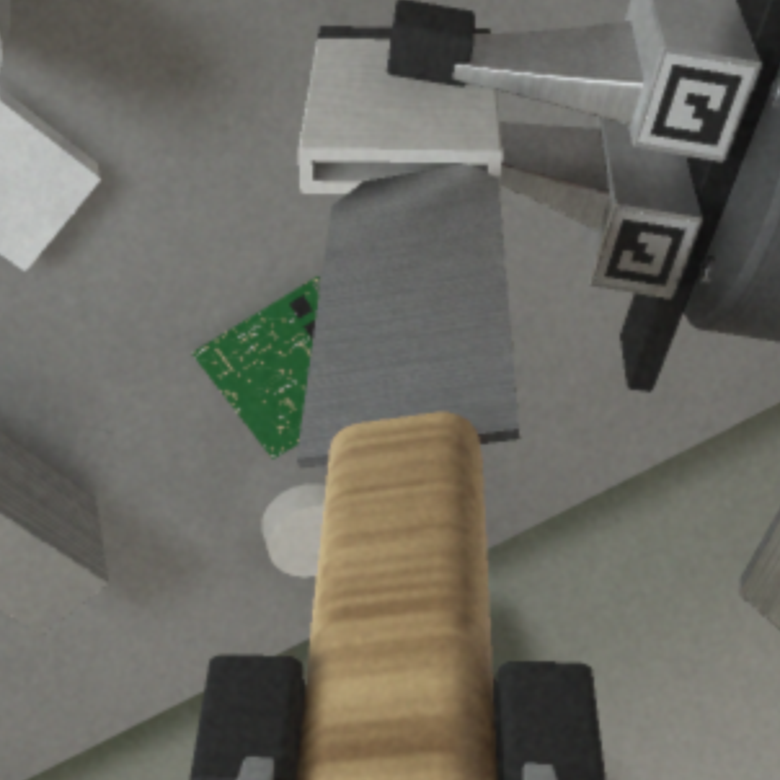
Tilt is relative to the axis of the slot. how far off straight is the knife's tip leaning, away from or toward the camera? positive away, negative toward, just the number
+2°

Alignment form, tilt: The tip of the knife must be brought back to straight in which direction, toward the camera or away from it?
The tip must be brought back 2° toward the camera.

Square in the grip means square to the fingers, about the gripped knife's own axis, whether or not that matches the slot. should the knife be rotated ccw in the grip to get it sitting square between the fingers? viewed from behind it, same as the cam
no

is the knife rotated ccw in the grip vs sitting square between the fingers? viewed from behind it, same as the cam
yes

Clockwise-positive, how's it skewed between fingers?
-11°

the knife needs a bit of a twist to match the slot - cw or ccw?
cw

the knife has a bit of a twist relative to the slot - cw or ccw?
ccw

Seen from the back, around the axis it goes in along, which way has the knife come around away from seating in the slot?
Counterclockwise

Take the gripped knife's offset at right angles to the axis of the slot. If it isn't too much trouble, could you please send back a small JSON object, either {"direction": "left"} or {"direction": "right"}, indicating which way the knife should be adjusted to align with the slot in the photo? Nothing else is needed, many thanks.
{"direction": "left"}
